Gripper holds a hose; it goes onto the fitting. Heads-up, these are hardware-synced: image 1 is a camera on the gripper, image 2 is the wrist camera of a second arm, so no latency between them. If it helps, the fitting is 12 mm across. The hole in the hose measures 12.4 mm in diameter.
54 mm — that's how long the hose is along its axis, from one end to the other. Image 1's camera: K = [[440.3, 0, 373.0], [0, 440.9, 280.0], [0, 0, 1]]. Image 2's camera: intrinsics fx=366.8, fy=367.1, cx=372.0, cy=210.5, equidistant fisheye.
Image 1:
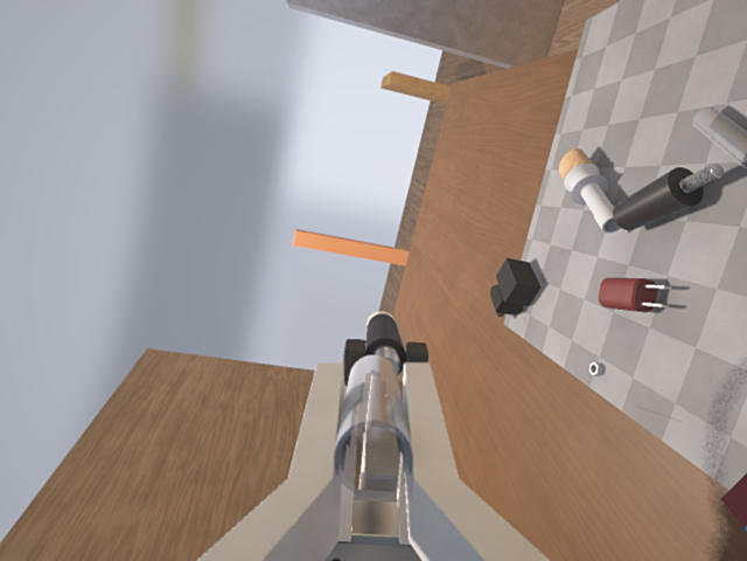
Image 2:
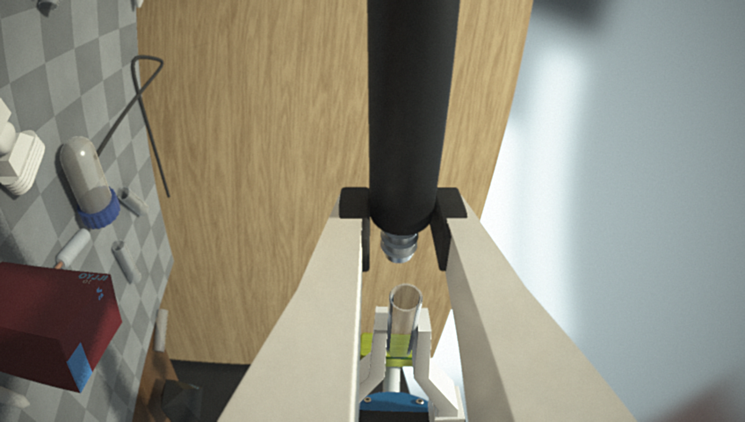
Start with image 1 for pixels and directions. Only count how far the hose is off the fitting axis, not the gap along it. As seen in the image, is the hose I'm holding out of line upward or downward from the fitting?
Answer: upward

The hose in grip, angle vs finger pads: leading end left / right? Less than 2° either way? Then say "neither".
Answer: neither

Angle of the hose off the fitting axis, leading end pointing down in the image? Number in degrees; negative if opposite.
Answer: 0.0
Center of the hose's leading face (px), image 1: (373, 378)
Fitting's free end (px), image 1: (386, 369)
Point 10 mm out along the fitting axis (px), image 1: (387, 376)
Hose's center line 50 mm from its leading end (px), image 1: (373, 450)
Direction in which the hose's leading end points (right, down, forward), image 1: [0.00, -0.05, 1.00]
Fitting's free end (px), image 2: (398, 252)
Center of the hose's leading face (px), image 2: (405, 297)
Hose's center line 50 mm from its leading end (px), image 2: (399, 344)
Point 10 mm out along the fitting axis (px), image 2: (396, 269)
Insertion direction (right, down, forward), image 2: [0.00, -0.70, -0.71]
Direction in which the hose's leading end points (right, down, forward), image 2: [0.00, -0.70, -0.71]
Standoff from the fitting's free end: 40.4 mm
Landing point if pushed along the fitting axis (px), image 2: (413, 235)
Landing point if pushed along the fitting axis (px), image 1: (373, 350)

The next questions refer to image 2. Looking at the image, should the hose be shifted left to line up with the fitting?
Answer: Yes

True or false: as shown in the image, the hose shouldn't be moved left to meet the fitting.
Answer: False
